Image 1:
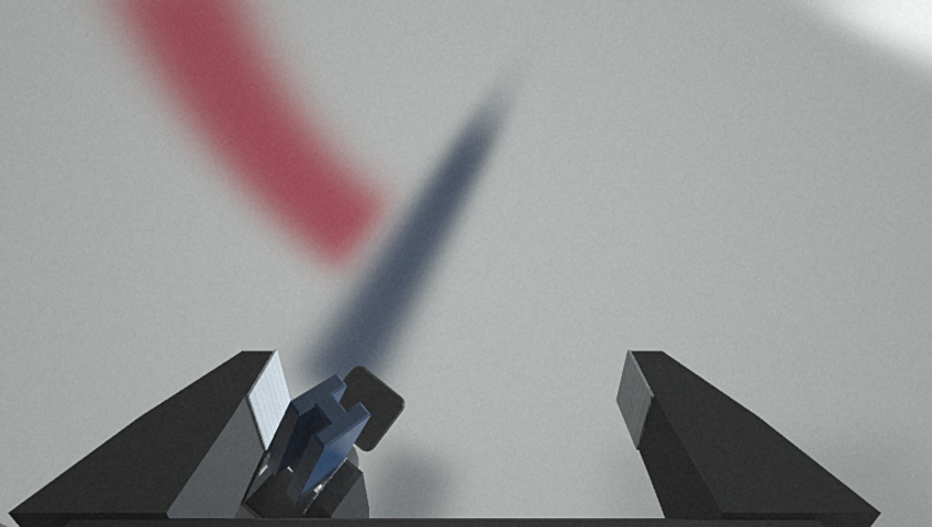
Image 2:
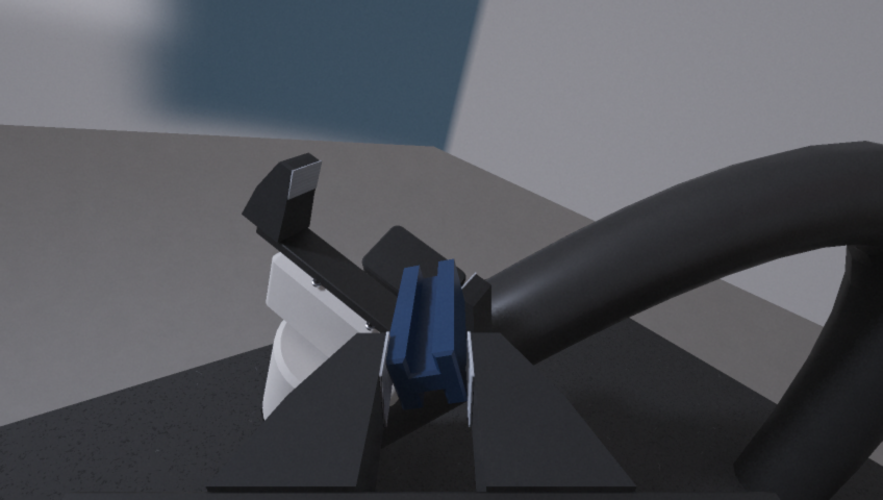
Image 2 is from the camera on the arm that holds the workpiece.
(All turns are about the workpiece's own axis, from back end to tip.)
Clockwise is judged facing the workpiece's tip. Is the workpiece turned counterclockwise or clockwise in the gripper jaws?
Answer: clockwise
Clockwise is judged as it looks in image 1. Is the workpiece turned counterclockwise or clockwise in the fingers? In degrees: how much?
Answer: clockwise, 13°
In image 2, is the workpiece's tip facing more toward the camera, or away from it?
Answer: away
